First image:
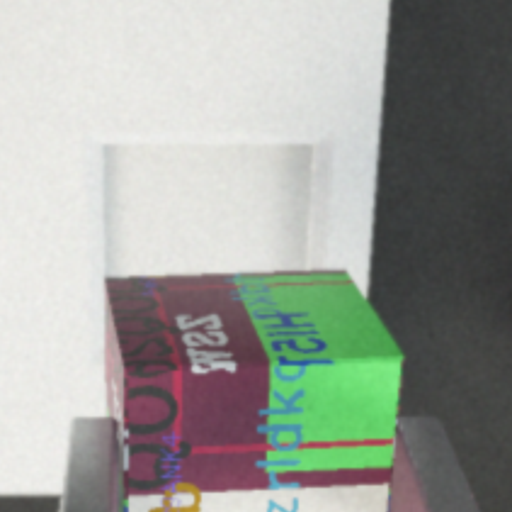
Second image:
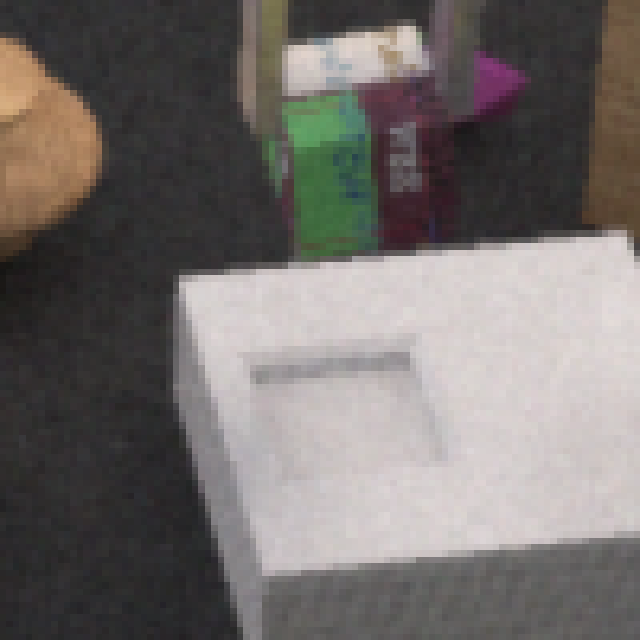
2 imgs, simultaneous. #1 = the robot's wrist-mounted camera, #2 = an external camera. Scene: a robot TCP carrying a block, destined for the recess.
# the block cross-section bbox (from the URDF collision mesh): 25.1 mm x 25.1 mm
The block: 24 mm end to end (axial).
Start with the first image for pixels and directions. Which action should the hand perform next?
Tilt the block's rear end 6° left, pivoting on its leading end. Then guide it straight in.
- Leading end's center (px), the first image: (221, 384)
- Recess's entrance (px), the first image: (207, 253)
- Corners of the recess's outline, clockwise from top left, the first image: (101, 148), (318, 148), (306, 351), (104, 351)
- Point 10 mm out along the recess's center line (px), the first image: (210, 278)
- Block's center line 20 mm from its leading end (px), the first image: (252, 469)
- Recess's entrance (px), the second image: (348, 406)
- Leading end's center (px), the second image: (361, 204)
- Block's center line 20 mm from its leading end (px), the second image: (355, 105)
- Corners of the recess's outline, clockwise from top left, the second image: (248, 358), (411, 341), (451, 454), (283, 473)
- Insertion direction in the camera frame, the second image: [-0.01, 0.81, 0.58]
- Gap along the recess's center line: 0.0418 m
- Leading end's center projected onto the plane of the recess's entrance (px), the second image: (348, 402)
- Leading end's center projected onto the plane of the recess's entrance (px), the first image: (206, 259)

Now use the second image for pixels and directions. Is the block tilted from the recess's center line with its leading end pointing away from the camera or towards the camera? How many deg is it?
Away, 1°
